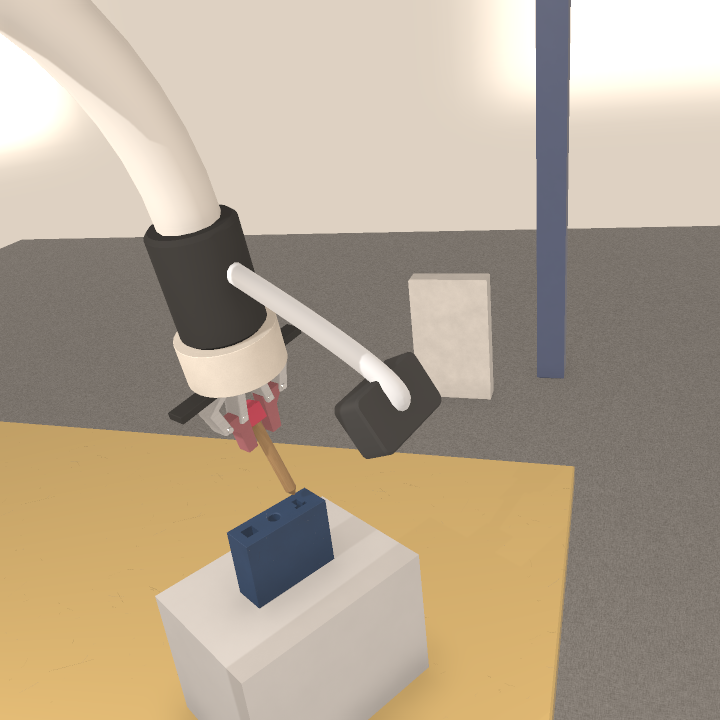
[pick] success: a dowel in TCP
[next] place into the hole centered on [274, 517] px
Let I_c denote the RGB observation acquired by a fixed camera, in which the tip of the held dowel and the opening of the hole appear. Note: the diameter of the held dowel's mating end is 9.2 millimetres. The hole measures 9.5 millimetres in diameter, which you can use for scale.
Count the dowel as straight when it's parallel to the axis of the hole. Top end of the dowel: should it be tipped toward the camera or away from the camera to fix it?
toward
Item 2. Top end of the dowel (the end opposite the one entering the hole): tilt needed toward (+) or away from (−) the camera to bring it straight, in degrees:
6°
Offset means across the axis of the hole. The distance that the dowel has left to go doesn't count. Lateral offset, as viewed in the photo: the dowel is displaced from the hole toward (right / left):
Right
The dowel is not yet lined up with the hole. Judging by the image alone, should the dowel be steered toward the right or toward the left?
Toward the left
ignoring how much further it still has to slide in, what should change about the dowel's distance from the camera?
make it closer
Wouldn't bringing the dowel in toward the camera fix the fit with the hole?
Yes
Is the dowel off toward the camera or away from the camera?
away from the camera
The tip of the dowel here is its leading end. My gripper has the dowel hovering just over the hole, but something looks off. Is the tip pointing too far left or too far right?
Too far right.
